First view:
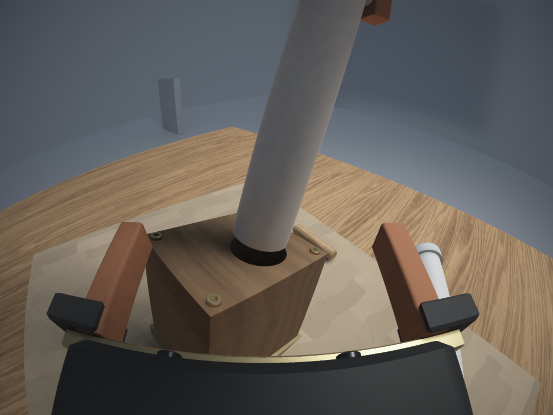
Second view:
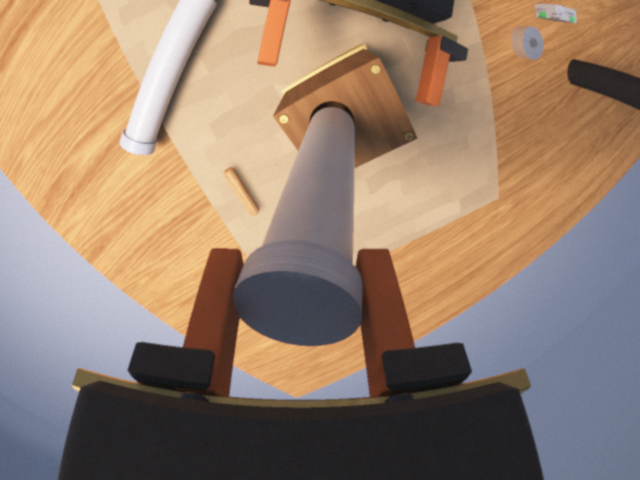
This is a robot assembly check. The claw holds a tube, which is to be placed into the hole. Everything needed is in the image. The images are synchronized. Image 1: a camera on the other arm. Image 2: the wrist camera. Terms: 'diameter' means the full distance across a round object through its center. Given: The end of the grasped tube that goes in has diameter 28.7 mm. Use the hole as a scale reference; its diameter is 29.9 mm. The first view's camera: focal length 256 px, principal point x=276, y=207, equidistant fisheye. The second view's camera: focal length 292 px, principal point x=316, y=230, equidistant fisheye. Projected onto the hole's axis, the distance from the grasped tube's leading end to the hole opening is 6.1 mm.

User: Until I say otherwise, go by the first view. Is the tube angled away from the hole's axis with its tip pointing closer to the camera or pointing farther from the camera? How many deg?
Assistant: Closer, 1 degree
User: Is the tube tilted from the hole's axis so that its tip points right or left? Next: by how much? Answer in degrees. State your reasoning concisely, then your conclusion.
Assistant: Tip at x=259, y=237
50 mm back along its center line: x=288, y=141
If it were straight, that would be at x=278, y=139
The difference has a component of 10.2 px right
At about 2.24 px/mm, that's 10.2 / 2.24 = 4.6 mm
Its tail end leans asin(4.6 / 50) = 5° that way, so its tip points left
Answer: Left, 5 degrees
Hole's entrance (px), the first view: x=258, y=248
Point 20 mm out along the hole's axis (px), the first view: x=265, y=214
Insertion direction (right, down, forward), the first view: [-0.19, 0.91, 0.38]
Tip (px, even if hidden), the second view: x=332, y=127
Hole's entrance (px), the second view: x=331, y=122
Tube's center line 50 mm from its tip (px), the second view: x=325, y=161
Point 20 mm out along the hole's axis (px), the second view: x=332, y=133
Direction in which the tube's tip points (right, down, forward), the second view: [0.11, -0.63, 0.77]
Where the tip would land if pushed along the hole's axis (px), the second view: x=331, y=124
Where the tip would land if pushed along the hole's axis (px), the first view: x=257, y=247
